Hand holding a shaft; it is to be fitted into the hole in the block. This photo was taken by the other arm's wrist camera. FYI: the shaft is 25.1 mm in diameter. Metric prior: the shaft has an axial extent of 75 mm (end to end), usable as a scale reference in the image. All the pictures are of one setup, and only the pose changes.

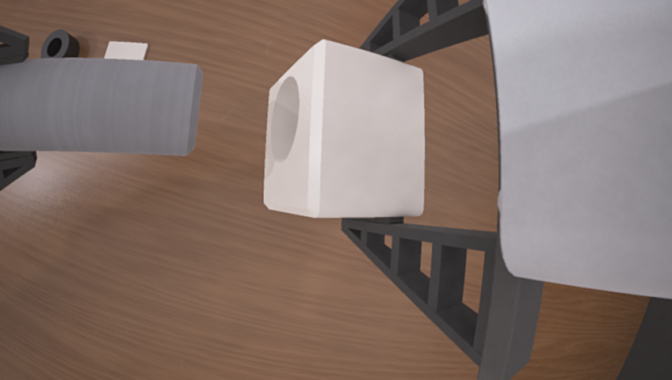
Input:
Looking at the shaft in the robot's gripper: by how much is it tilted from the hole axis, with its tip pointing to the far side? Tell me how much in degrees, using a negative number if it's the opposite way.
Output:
0
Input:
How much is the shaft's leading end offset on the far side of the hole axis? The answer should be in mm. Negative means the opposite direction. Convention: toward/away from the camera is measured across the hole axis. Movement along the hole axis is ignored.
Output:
0.0
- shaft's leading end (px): x=197, y=110
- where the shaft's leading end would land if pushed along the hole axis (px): x=283, y=119
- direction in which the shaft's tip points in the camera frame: [0.88, 0.03, 0.48]

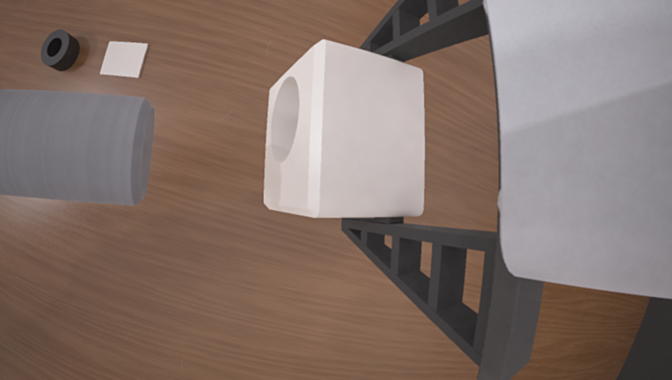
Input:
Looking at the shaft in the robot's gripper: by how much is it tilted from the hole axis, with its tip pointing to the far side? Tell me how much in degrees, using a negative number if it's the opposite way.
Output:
0
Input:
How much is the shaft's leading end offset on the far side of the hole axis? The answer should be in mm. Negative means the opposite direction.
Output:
-12.2
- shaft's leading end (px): x=147, y=152
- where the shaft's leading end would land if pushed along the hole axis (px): x=292, y=160
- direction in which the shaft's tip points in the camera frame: [0.87, 0.07, 0.49]

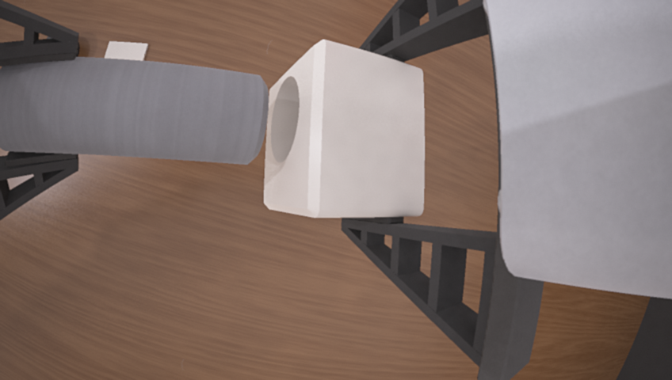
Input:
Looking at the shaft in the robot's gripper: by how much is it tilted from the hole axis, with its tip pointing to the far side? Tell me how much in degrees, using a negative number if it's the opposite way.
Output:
+1
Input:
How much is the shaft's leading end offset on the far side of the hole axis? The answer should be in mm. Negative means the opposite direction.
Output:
-2.3
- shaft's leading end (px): x=257, y=120
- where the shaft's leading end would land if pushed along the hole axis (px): x=285, y=123
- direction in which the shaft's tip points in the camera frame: [0.87, 0.04, 0.49]

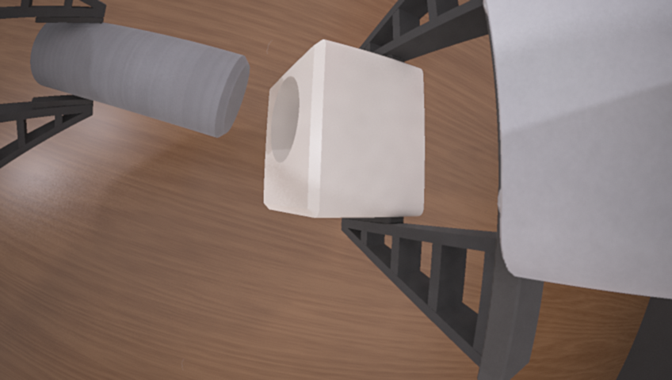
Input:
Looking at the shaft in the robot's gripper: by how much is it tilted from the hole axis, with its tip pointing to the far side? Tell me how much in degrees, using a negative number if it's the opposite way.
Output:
-19
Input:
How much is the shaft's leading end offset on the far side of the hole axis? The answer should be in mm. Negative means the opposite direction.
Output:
+3.4
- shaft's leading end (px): x=237, y=98
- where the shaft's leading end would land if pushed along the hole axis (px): x=282, y=104
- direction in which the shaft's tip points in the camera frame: [0.93, 0.29, 0.23]

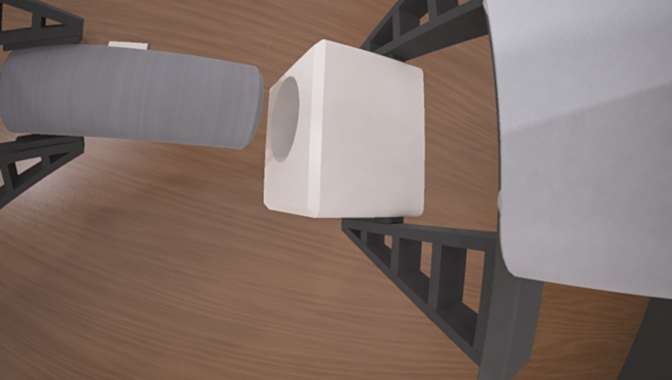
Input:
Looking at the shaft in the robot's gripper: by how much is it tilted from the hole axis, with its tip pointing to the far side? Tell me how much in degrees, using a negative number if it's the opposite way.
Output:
+3
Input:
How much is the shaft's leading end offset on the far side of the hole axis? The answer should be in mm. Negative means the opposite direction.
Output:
+4.6
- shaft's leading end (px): x=252, y=108
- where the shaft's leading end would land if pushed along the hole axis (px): x=279, y=111
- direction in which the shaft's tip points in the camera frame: [0.85, 0.05, 0.53]

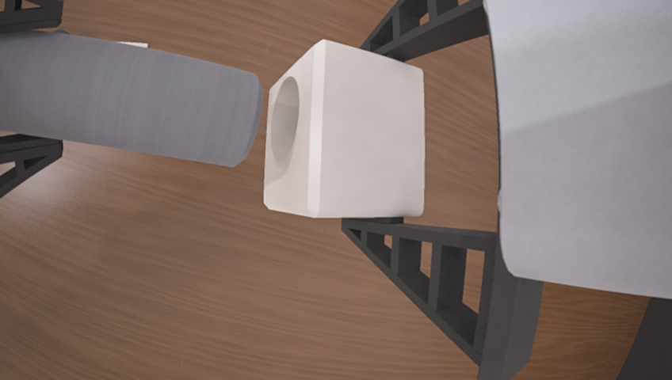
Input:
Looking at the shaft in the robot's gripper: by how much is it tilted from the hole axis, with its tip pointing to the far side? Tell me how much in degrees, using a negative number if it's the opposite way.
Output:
+3
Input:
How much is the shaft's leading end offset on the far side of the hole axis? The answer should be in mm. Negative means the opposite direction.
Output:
-6.6
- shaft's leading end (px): x=248, y=121
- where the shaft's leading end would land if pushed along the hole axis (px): x=289, y=125
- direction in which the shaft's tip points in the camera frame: [0.83, 0.13, 0.55]

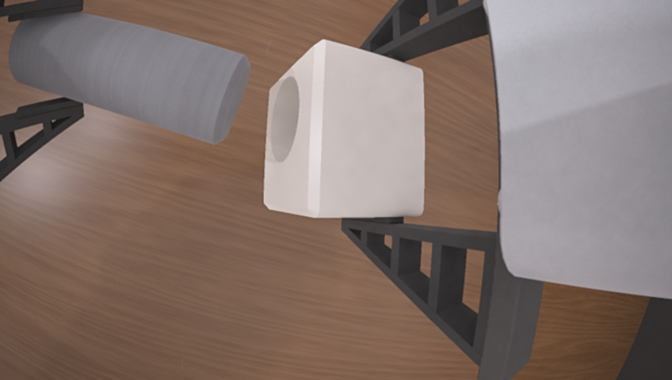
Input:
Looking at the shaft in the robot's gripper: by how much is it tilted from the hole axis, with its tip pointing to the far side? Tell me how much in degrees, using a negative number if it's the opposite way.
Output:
-15
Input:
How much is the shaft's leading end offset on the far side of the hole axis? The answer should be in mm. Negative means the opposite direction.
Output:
-4.6
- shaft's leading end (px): x=236, y=102
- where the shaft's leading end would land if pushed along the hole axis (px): x=289, y=108
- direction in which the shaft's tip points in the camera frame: [0.91, 0.29, 0.29]

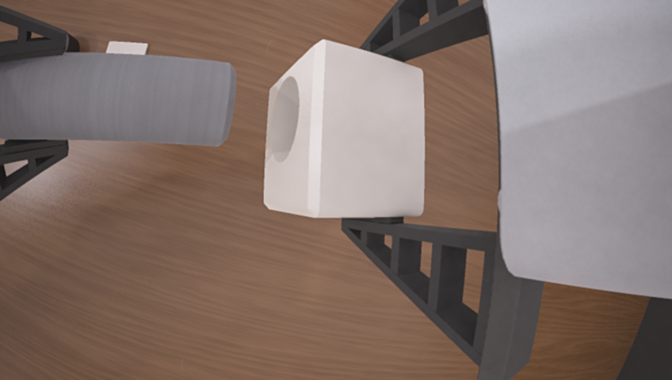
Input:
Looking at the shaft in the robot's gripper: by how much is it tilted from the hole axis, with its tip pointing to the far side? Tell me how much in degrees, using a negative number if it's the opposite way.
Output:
0
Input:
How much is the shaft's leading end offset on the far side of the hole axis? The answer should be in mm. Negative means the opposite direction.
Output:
+6.5
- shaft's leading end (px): x=229, y=105
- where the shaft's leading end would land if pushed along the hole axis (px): x=278, y=110
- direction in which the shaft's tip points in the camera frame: [0.88, 0.03, 0.48]
